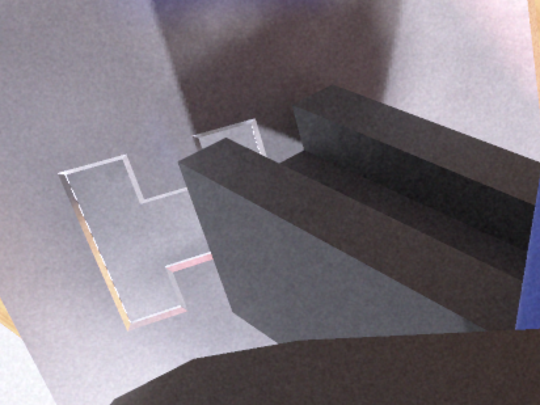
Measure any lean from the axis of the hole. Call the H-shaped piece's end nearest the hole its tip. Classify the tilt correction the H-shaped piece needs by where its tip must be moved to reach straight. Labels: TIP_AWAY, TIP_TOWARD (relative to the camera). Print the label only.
TIP_AWAY
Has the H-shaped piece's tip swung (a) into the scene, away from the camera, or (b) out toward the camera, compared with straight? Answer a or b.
b
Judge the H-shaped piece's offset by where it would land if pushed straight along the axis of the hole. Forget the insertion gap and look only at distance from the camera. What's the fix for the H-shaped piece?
Move it away from the camera.
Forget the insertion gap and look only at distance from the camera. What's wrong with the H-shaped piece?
Too close to the camera.
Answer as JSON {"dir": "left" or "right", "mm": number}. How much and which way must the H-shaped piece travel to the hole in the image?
{"dir": "left", "mm": 18}
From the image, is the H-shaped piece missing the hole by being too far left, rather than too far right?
No
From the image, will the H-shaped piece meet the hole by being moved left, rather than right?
Yes
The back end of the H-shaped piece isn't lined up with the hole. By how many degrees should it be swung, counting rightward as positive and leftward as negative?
-23°
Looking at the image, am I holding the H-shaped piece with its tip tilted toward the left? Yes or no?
Yes
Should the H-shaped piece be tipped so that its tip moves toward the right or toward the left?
Its tip should move toward the right.
